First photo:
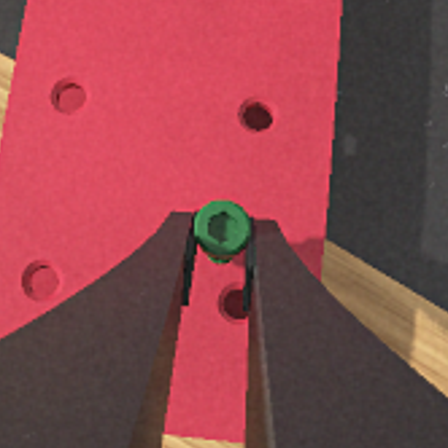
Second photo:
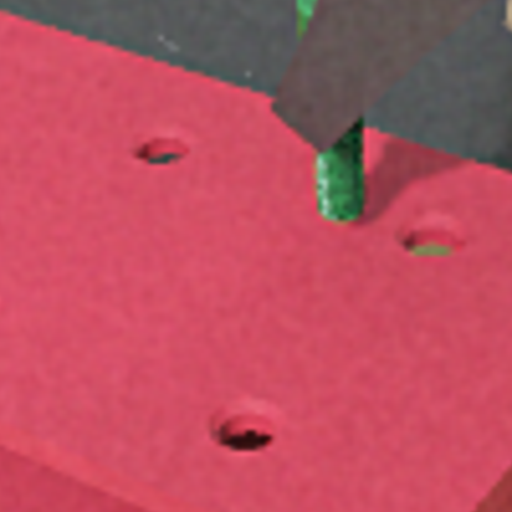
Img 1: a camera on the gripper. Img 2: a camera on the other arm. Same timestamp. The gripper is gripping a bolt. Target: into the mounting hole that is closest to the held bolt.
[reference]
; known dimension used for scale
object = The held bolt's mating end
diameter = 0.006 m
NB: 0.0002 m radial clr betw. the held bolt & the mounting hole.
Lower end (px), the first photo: (221, 250)
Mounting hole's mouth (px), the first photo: (239, 303)
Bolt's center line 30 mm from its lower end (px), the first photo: (222, 228)
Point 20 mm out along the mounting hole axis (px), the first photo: (246, 292)
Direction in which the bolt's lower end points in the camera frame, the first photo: [0.02, 0.11, 0.99]
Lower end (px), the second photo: (340, 208)
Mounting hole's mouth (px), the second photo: (431, 234)
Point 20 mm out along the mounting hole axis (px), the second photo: (429, 96)
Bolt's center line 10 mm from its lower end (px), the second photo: (339, 142)
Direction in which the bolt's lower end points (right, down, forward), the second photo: [0.06, 0.80, 0.60]
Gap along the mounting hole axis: 3.6 mm
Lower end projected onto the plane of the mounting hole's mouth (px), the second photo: (341, 232)
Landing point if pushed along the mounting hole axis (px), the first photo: (220, 253)
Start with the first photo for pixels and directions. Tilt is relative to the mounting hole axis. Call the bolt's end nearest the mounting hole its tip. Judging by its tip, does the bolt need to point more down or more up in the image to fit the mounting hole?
down
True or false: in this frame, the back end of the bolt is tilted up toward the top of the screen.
False
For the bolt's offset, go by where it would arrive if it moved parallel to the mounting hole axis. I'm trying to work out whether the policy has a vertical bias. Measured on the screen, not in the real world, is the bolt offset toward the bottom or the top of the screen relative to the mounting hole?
Top
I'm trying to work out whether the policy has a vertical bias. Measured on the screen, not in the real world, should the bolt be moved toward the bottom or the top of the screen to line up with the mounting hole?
Bottom
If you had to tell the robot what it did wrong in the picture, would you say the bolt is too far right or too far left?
I'd say it's too far left.
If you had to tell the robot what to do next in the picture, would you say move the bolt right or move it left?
I'd say move it right.
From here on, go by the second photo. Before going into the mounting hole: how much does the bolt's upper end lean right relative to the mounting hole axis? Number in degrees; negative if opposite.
1
